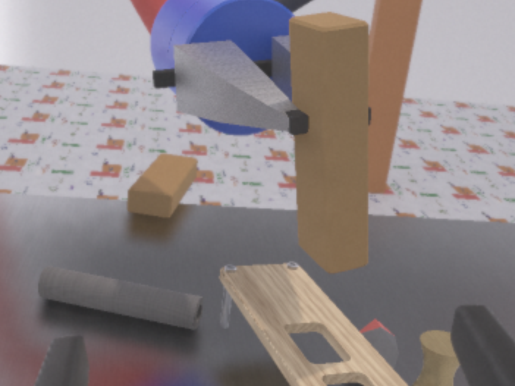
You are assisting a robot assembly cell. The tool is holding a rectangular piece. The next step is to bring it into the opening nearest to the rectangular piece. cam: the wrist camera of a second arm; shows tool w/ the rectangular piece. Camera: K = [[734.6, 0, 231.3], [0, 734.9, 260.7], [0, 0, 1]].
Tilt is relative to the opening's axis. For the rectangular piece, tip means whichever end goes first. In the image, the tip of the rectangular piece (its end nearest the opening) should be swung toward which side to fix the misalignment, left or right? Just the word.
left
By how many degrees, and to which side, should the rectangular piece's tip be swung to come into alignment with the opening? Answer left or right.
9.7 degrees, left
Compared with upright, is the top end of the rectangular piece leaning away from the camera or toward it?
toward
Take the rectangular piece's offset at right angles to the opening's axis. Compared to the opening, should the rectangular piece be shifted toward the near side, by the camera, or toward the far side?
Toward the near side, 6.4 mm.
